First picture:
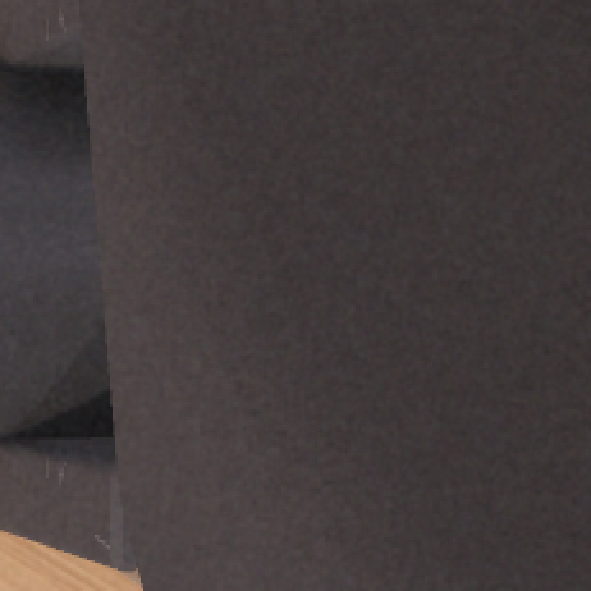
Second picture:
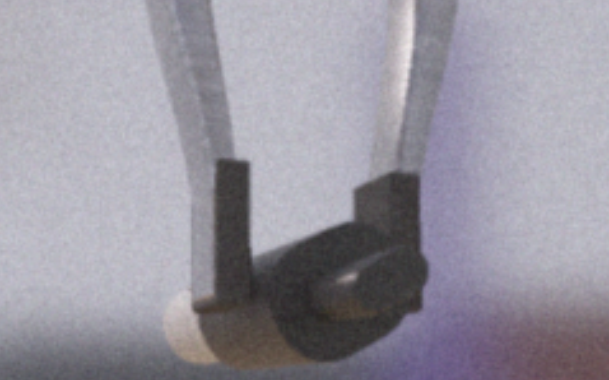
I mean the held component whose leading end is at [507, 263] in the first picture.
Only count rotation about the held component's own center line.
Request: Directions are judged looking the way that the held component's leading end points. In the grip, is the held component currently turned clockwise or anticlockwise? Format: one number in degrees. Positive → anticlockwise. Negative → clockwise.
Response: -28
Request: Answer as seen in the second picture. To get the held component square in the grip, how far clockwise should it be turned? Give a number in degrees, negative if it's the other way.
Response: 28
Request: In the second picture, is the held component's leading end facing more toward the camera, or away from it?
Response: toward
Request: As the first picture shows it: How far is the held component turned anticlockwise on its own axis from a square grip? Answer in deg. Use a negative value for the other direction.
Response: -28
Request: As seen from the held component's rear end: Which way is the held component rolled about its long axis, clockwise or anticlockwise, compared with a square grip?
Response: clockwise
